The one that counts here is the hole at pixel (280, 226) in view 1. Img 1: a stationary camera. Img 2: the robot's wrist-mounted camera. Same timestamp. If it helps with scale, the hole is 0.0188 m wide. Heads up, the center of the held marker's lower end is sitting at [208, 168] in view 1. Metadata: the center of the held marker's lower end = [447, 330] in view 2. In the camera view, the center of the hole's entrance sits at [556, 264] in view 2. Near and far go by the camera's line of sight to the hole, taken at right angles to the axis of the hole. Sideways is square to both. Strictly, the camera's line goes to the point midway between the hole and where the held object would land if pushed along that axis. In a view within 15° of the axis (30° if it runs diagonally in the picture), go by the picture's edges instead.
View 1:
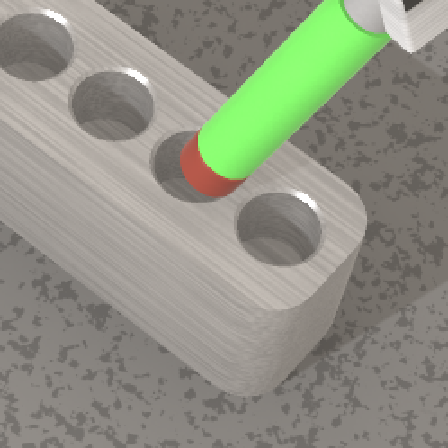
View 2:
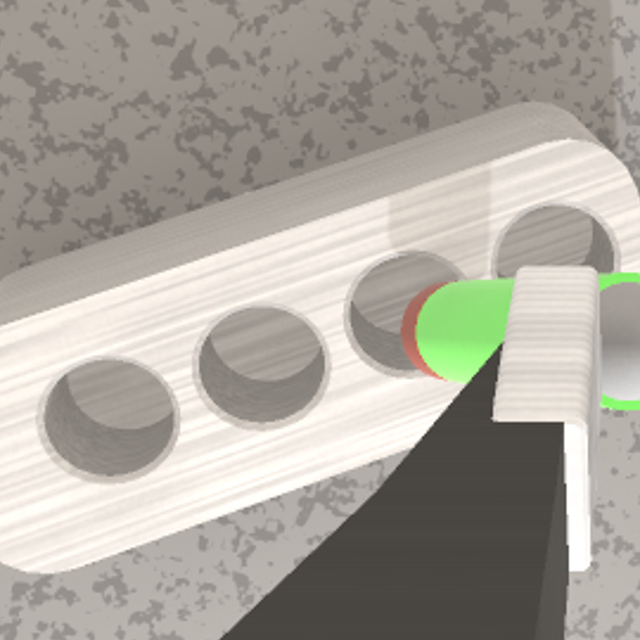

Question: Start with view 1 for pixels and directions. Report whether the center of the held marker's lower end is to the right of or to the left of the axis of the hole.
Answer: Left
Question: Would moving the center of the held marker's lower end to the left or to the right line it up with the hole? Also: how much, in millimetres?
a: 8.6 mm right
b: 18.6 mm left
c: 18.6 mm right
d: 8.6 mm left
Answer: c
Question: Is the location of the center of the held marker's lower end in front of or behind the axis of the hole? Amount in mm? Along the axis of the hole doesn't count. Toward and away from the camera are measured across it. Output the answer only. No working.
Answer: Behind, 5.8 mm
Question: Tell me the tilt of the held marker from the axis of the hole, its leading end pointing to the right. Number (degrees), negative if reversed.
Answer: -19
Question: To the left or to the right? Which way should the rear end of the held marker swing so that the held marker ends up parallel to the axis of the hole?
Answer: Left
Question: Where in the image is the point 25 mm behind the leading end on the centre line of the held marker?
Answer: [260, 116]
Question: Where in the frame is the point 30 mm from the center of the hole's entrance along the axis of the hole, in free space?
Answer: [302, 155]
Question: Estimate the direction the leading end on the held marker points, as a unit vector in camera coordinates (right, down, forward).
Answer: [-0.36, 0.46, 0.81]
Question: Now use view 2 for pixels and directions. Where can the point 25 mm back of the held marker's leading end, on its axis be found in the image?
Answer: [497, 333]
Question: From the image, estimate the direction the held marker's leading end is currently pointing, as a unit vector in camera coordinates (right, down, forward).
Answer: [-0.40, 0.03, 0.91]
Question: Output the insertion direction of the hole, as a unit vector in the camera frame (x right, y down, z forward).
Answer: [-0.21, -0.24, 0.95]
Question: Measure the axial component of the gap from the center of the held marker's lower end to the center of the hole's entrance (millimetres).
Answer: 5.9 mm
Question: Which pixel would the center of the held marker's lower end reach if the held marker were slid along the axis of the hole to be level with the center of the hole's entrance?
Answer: [444, 319]
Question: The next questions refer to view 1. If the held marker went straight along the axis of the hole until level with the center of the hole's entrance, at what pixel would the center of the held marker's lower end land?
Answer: [205, 182]
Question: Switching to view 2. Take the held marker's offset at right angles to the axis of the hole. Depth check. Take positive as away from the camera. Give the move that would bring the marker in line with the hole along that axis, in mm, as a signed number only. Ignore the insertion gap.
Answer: -1.4
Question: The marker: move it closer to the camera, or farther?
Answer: Closer
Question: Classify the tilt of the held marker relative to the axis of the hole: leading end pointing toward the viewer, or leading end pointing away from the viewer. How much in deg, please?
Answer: Away, 10 degrees
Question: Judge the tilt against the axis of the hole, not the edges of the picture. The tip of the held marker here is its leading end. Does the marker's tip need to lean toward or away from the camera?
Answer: It needs to lean toward the camera.
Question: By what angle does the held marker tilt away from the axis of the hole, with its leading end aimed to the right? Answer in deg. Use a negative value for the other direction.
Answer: -16
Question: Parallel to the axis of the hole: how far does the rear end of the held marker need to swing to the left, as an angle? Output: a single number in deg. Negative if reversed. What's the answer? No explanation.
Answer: 16
